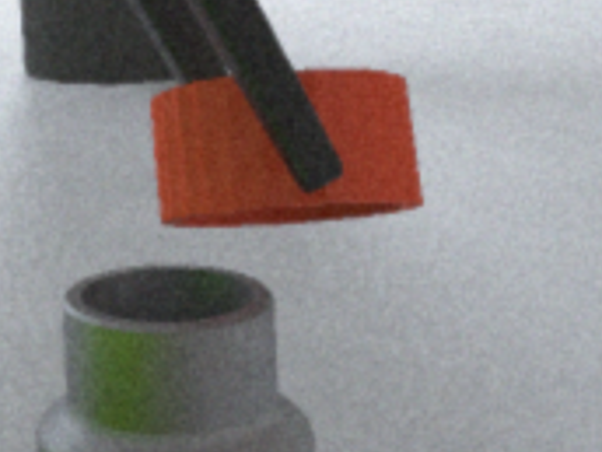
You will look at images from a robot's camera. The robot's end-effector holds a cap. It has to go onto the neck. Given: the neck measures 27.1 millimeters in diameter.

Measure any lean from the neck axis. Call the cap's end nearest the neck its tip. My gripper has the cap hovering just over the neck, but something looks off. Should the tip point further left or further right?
Further left.

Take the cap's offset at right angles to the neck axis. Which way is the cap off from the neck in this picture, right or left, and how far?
Right, 16 mm

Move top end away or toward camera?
toward
